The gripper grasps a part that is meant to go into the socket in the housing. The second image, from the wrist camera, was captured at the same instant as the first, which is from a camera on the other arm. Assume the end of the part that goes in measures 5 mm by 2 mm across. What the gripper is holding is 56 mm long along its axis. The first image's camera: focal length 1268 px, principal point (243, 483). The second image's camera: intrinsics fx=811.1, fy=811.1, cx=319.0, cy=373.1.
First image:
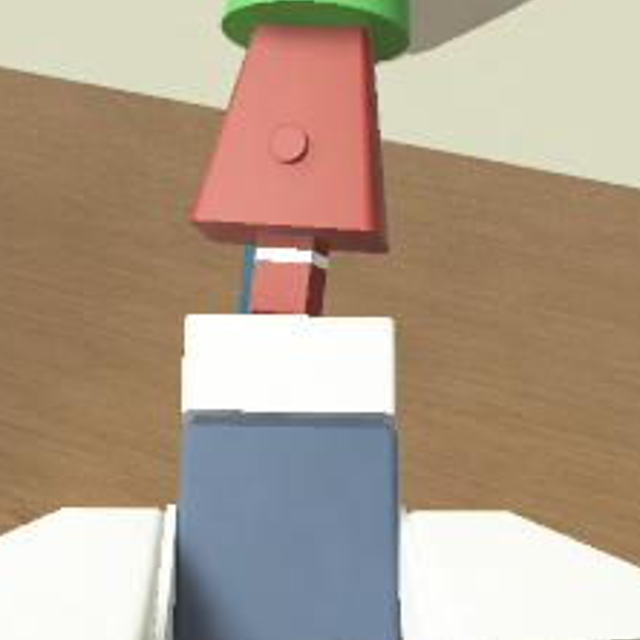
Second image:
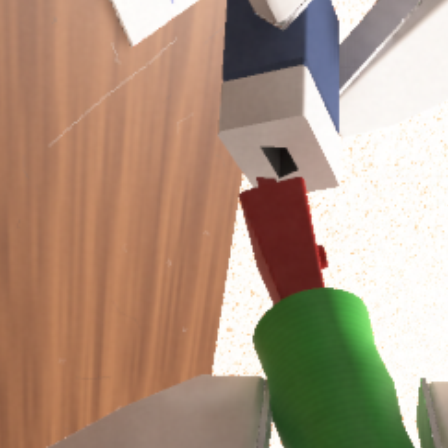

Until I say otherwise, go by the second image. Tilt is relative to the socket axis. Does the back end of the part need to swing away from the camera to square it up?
Yes
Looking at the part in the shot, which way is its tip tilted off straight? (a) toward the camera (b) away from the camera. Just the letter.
b
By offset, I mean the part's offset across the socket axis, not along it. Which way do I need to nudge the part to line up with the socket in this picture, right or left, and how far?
Right, 1.2 mm
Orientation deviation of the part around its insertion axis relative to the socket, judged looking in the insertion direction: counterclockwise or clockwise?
clockwise
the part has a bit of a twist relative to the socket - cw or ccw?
cw
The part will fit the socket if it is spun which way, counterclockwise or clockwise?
counterclockwise
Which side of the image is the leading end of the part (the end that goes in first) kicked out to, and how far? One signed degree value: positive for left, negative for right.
14.1°
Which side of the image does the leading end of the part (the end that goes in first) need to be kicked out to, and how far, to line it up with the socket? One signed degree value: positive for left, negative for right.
-14.1°
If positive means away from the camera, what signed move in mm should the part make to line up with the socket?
-1.0 mm
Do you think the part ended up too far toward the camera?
No
